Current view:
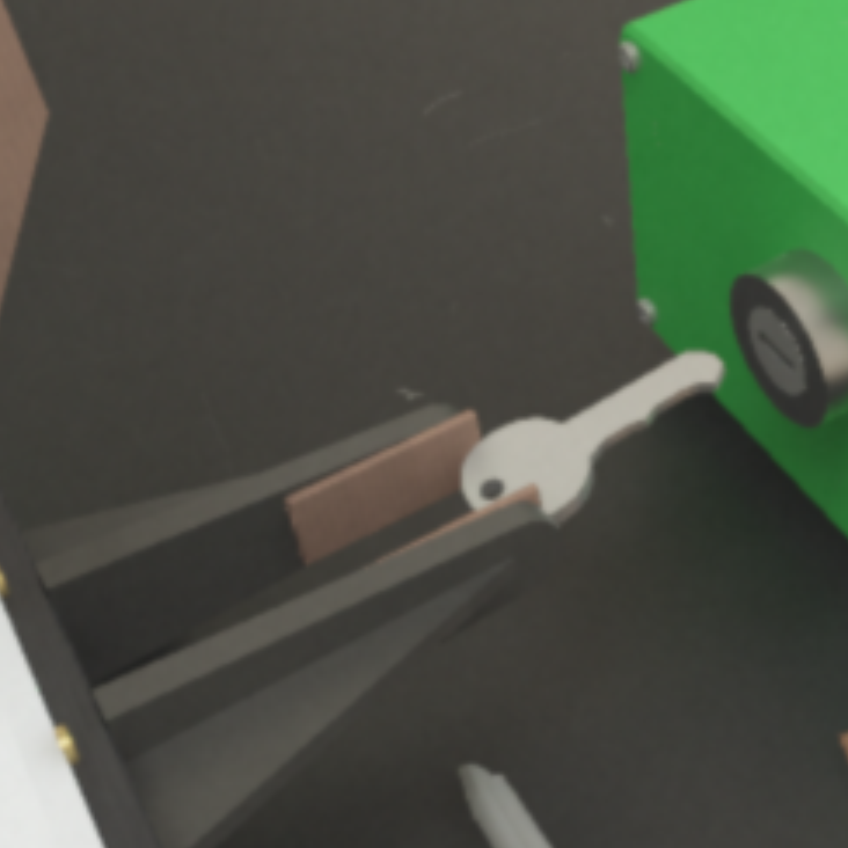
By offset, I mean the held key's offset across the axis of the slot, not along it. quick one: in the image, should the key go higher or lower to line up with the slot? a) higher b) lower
b
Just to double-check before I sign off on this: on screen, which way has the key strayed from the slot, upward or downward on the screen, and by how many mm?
Upward, 2 mm
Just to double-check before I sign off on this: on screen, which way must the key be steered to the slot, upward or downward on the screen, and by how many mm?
Downward, 2 mm
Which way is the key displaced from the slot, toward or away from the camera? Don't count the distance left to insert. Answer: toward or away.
away
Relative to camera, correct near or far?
Near
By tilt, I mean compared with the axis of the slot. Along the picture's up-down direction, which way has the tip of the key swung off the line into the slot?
Upward
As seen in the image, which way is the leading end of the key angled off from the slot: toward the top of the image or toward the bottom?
top
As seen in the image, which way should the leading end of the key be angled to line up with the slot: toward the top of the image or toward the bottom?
bottom
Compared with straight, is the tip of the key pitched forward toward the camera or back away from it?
The tip is pitched forward toward the camera.
